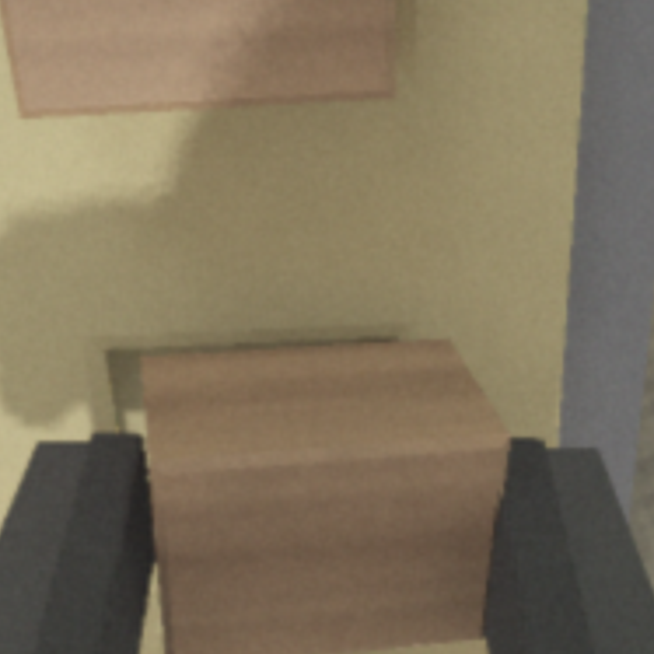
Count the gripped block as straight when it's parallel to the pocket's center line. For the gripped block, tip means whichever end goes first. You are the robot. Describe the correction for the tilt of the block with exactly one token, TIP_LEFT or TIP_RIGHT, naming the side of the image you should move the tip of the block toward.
TIP_RIGHT
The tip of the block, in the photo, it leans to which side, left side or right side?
left
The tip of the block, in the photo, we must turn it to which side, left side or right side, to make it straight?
right
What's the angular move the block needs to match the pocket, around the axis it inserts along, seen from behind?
4 degrees counterclockwise
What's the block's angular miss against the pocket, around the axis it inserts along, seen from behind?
4 degrees clockwise
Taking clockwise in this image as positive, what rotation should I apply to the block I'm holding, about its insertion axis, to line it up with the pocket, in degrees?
-4°
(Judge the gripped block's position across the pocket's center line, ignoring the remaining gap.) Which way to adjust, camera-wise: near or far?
Far.
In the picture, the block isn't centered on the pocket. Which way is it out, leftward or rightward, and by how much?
Rightward, 4 mm
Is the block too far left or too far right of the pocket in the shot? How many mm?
Right, 4 mm
